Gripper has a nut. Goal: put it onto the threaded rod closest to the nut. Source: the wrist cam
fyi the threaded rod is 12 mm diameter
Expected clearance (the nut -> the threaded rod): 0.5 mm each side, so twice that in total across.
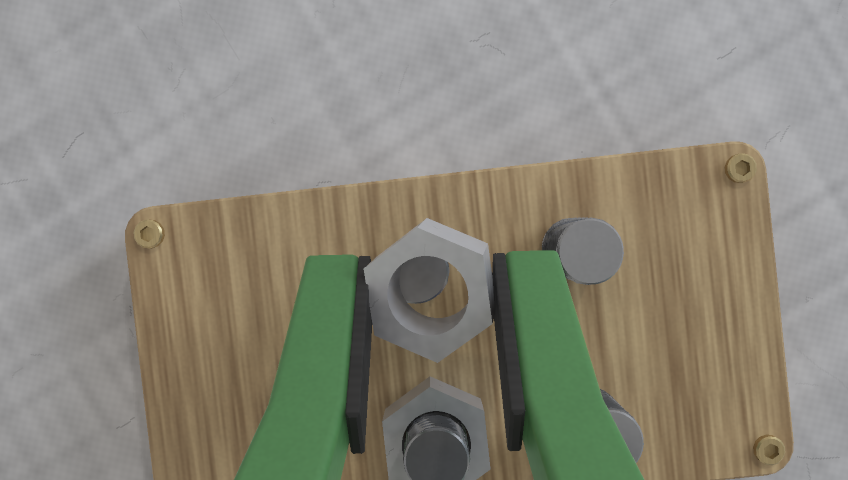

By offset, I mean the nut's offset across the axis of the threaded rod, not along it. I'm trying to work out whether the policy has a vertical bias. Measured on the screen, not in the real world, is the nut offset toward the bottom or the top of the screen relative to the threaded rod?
Bottom

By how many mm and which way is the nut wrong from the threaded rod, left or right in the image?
3.6 mm right

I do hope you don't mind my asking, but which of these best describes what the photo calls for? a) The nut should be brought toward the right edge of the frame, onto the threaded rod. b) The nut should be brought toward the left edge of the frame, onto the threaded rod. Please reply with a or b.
b

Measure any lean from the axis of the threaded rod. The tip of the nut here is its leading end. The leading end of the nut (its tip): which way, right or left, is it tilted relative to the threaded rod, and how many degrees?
Right, 9°

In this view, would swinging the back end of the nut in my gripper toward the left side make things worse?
Yes

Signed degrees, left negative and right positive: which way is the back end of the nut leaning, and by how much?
-9°

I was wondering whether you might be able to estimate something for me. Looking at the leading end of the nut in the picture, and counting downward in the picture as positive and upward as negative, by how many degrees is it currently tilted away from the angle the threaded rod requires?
-9°

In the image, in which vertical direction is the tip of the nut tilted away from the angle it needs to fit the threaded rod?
Up

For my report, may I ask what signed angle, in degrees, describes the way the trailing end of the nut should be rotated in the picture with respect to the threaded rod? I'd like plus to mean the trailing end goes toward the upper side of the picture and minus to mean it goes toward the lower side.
+9°
